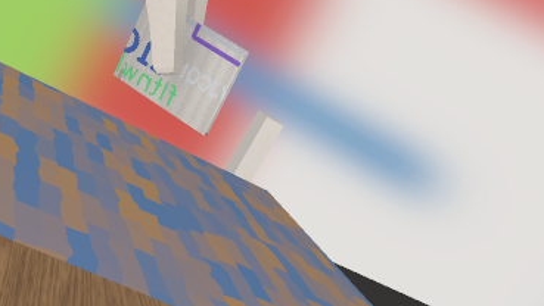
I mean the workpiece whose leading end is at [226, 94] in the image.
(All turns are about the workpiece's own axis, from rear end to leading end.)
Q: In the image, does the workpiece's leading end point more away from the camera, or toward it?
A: toward
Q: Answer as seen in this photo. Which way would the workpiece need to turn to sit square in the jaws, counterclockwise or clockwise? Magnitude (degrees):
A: clockwise, 9 degrees
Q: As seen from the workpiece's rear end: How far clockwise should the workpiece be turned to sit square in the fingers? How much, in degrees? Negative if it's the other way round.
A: -9
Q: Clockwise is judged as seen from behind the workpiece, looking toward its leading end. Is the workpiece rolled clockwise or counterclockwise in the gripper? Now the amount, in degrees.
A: clockwise, 9 degrees
